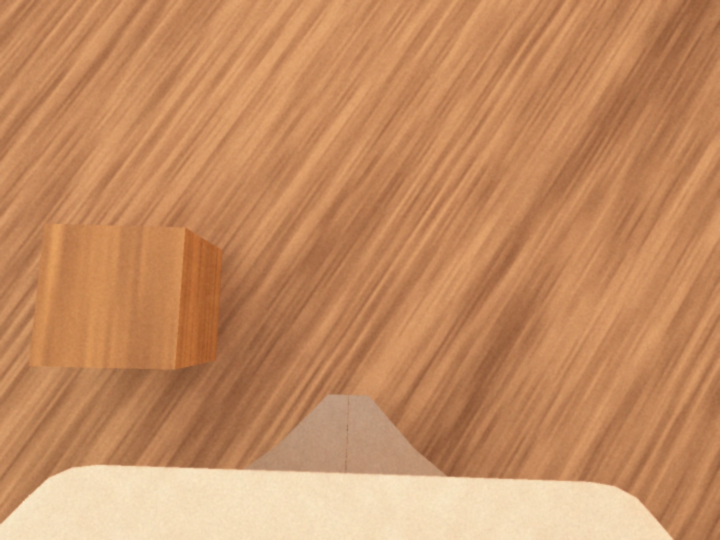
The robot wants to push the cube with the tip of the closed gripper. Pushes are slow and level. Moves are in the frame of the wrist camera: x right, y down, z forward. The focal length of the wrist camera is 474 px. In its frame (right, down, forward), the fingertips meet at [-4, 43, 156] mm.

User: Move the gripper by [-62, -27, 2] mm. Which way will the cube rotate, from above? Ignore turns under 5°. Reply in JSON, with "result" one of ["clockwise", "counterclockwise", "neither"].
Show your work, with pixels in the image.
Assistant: The push goes from [348, 399] to [163, 316].
In the image, it goes mostly left.
The center of mass is at [140, 299]. Projected to the push's height, it's at [158, 302].
The push's line passes below the center of mass.
Pushing left, below the center of mass, turns it clockwise.
Answer: {"result": "clockwise"}
